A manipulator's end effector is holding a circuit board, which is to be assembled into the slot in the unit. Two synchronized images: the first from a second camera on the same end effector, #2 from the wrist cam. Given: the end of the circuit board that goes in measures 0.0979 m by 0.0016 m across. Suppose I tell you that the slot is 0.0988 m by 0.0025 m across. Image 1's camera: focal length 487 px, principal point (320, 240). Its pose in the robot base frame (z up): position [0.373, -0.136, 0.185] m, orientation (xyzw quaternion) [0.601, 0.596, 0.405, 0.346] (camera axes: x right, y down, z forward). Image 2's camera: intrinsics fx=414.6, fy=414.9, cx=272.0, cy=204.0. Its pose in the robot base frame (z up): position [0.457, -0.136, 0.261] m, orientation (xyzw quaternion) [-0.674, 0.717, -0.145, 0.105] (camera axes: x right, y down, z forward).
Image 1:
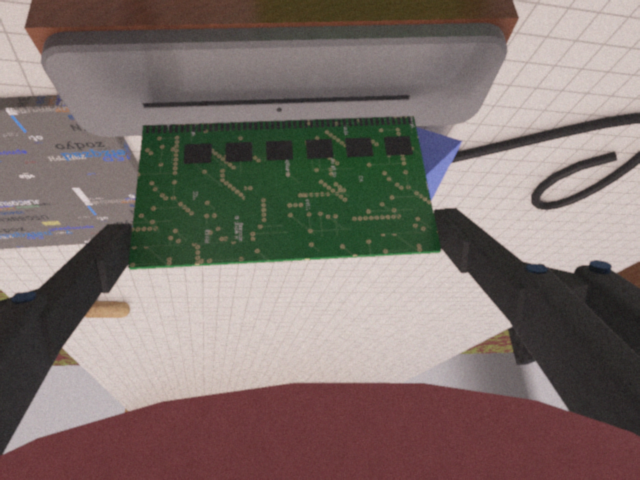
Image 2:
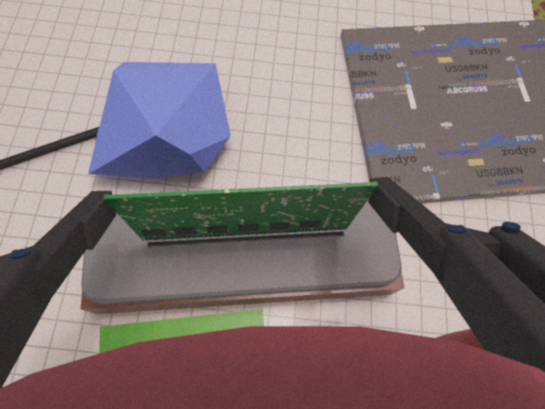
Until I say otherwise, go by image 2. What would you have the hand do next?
It's lined up and straight, so slide it straight in.

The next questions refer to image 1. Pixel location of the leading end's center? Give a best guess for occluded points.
(281, 121)

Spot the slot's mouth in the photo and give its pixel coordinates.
(278, 101)

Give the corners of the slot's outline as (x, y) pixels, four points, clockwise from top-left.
(146, 103), (405, 95), (404, 100), (148, 108)

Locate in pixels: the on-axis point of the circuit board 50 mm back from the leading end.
(287, 245)

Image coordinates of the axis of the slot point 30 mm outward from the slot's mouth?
(282, 169)

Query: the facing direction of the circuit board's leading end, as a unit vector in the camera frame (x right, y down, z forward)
[-0.08, -0.90, 0.43]

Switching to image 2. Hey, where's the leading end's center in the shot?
(246, 233)

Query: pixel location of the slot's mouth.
(247, 238)

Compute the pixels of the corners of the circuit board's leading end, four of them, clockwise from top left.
(148, 237), (340, 226), (341, 230), (148, 240)

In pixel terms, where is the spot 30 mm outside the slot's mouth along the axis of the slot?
(246, 220)

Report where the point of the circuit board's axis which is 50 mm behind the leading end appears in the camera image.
(244, 195)

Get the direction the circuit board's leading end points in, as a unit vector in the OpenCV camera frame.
[-0.04, 0.35, 0.94]

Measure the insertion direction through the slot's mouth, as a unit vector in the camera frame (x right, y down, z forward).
[-0.05, 0.35, 0.94]

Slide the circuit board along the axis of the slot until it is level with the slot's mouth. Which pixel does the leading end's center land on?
(246, 238)

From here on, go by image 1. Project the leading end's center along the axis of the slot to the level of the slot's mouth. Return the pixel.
(280, 101)

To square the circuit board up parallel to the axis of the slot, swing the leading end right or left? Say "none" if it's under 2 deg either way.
none

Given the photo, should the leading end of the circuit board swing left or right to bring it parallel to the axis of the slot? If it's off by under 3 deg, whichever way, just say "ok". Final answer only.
ok
